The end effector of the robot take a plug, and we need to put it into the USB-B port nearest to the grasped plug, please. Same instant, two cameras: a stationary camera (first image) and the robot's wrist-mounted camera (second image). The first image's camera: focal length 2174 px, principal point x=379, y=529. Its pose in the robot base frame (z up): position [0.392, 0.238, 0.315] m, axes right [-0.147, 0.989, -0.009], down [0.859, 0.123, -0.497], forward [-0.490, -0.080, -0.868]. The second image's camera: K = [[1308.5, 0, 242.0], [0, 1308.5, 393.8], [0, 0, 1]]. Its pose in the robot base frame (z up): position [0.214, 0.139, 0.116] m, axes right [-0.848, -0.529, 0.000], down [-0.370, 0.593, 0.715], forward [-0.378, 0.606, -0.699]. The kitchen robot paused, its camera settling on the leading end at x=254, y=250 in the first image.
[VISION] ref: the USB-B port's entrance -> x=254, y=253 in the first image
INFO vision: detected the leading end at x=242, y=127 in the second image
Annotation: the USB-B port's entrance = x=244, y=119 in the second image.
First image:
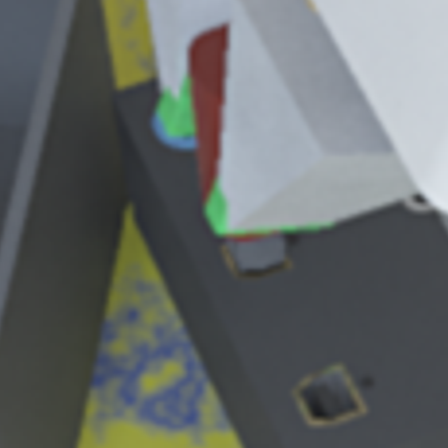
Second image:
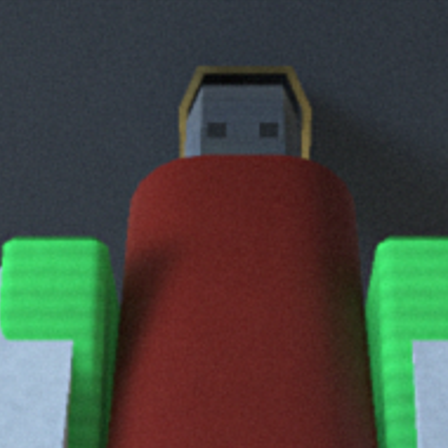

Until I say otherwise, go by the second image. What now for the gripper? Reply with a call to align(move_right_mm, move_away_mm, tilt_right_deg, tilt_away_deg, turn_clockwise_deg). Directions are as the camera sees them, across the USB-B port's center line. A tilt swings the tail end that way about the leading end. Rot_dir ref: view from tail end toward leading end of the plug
align(0.2, 0.1, 0, 0, 0)
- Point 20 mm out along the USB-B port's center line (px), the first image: x=247, y=174
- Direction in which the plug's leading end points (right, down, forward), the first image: [0.01, 0.50, 0.87]
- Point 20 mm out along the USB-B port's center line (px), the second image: x=245, y=302
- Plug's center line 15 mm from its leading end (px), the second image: x=242, y=261
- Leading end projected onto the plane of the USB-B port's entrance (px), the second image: x=242, y=118
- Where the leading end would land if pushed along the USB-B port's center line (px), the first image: x=254, y=254
